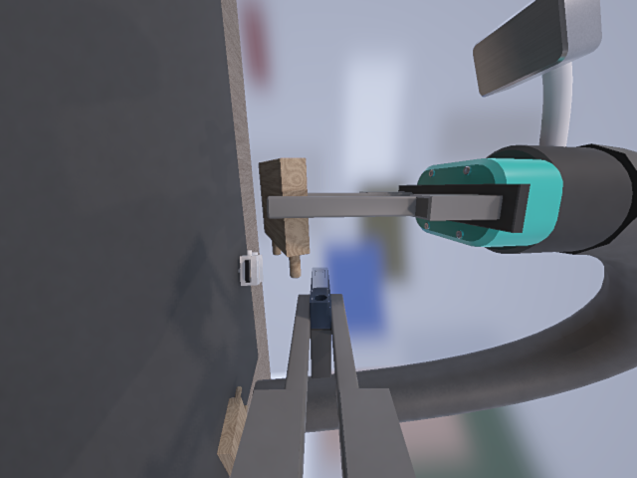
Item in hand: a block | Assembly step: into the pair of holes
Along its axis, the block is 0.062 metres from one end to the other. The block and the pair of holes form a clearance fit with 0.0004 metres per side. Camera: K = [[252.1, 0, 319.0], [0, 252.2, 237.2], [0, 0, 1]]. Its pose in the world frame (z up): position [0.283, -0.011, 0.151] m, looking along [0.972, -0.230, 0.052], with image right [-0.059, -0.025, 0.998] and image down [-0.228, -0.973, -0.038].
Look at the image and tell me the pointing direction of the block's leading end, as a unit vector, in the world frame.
[0.03, -1.00, 0.01]

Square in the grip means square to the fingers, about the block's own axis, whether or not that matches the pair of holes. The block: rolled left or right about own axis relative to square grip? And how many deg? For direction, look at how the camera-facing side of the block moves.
Right, 13 degrees

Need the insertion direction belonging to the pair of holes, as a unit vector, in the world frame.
[0.00, -1.00, -0.01]

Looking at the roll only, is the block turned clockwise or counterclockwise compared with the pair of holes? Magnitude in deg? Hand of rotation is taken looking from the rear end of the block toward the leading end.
Counterclockwise, 23 degrees

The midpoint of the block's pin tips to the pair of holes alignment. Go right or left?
Right

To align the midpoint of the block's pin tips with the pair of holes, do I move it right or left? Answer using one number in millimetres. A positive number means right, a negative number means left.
21.8

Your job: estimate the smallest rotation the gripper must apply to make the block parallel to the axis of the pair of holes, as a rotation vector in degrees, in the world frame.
[1, 0, -2]
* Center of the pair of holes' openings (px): (320,282)
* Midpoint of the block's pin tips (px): (285,264)
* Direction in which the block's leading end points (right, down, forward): [0.03, 0.96, 0.26]
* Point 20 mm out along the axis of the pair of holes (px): (319,252)
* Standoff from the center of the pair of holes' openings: 12.6 mm
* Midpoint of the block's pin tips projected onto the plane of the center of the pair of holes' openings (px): (286,282)
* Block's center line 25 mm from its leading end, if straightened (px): (283,224)
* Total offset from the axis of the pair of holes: 21.8 mm
